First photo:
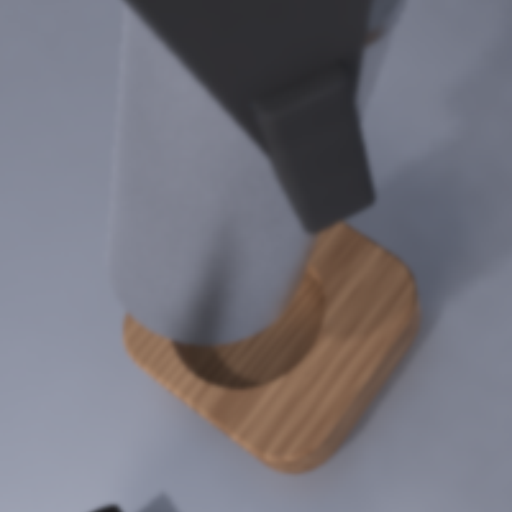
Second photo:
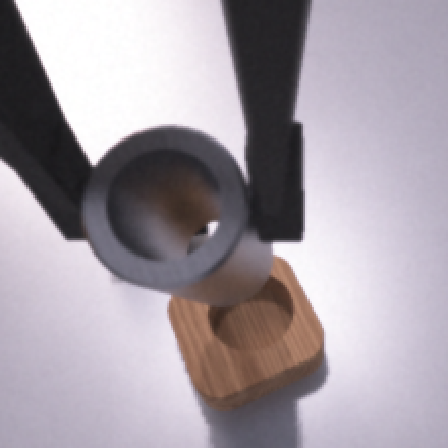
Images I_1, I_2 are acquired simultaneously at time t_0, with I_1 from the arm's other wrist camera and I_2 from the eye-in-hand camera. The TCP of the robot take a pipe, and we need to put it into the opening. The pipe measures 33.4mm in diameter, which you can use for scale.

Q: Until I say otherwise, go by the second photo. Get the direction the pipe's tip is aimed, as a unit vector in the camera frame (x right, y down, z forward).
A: [0.01, 0.16, 0.99]

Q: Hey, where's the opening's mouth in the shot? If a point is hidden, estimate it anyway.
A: [251, 310]

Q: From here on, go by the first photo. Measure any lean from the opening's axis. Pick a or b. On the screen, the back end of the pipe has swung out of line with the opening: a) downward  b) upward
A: b

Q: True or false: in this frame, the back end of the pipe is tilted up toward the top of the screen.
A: True

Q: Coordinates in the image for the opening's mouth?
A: [247, 310]

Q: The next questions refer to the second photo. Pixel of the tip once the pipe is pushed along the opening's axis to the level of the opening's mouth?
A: [238, 310]

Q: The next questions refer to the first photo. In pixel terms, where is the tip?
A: [208, 255]

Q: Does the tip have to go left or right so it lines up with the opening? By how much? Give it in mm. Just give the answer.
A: Left, 2.8 mm

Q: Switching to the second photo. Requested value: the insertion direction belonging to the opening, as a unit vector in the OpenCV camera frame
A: [0.01, 0.51, 0.86]

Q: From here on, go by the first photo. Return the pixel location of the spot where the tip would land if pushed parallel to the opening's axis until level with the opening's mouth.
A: [258, 329]

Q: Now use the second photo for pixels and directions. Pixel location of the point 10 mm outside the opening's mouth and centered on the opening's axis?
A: [248, 299]

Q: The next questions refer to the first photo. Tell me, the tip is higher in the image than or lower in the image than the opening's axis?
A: Lower

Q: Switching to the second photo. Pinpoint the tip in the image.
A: [222, 255]

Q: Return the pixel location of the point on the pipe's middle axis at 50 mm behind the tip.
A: [188, 225]

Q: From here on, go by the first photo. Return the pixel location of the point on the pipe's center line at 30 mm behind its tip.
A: [231, 155]

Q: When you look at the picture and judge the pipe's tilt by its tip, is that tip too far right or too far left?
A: The tip is too far left.

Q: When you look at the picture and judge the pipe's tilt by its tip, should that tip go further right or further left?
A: The tip should go further right.

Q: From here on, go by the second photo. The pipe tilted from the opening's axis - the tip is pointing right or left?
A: Right

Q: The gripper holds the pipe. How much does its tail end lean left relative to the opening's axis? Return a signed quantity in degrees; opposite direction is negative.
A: 6.0
